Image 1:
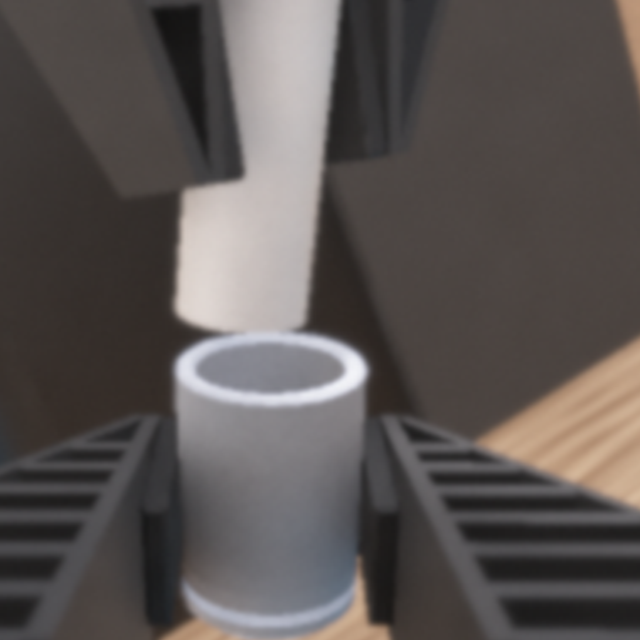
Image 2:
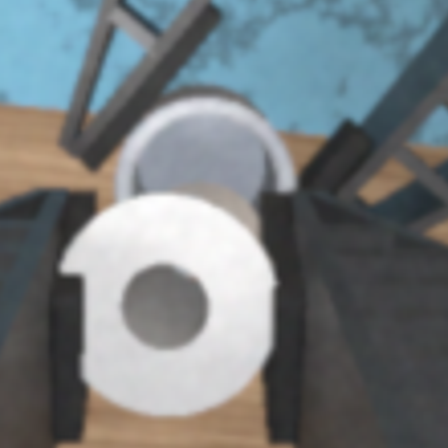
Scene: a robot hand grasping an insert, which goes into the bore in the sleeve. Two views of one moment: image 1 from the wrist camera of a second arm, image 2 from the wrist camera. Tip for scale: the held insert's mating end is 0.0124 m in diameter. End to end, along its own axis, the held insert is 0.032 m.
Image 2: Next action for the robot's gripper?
Tilt the insert's rear end 5.5° right, pivoting on its tip. Shift the insert 5 mm up in the image. Then push it straight in.
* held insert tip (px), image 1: (240, 313)
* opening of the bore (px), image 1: (270, 363)
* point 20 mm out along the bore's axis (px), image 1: (271, 151)
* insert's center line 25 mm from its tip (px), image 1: (264, 42)
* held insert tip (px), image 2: (200, 245)
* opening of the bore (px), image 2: (204, 188)
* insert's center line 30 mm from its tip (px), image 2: (168, 300)
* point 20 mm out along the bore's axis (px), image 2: (208, 219)
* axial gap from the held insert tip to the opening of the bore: 4 mm
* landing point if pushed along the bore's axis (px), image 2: (200, 239)
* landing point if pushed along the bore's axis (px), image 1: (241, 348)
